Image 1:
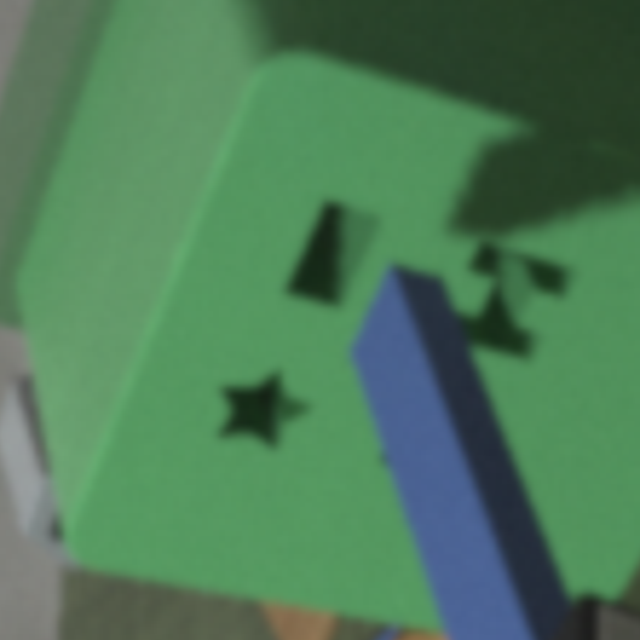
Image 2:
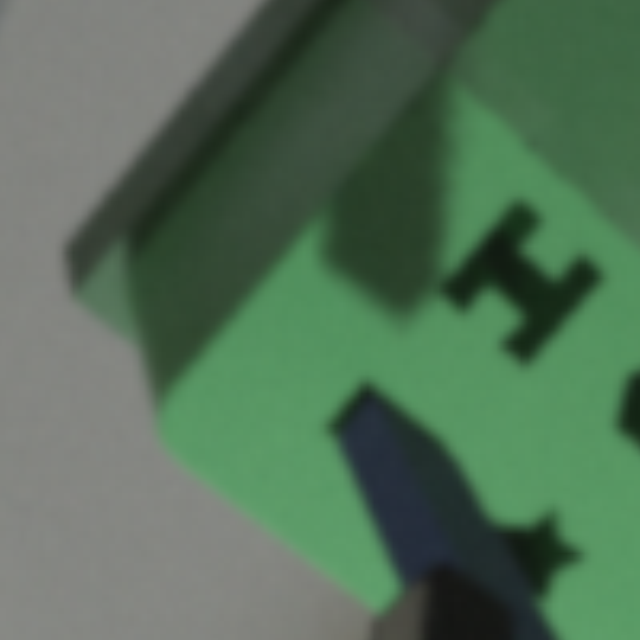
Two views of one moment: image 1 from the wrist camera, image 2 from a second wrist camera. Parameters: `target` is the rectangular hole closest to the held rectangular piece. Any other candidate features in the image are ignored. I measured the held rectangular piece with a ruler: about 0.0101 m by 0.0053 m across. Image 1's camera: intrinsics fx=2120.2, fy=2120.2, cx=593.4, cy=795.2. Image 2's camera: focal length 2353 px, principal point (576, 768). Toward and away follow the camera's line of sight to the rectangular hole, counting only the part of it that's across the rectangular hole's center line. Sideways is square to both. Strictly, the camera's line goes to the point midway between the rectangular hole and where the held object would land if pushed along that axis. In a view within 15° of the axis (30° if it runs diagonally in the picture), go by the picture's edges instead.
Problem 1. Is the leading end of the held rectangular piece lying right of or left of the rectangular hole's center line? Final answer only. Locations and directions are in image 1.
right

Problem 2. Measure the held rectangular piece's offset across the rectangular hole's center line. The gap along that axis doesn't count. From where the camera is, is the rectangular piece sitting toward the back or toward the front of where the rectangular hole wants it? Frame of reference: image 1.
front
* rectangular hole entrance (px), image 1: (333, 255)
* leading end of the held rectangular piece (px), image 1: (395, 314)
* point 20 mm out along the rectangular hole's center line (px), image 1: (377, 379)
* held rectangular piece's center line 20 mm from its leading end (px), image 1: (445, 449)
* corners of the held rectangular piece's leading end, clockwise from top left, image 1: (390, 262), (442, 276), (400, 363), (349, 351)
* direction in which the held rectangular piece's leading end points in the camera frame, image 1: [-0.28, -0.73, 0.62]
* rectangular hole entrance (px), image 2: (387, 438)
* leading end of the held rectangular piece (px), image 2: (397, 450)
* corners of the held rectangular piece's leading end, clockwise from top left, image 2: (372, 394), (458, 459), (420, 504), (335, 440)
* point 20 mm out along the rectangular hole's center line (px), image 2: (424, 512)
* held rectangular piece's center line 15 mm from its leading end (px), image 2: (426, 508)
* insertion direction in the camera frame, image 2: [-0.23, -0.45, 0.87]
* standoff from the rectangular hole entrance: 13.8 mm
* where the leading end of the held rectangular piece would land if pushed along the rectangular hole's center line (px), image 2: (373, 402)
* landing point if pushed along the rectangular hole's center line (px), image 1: (364, 230)
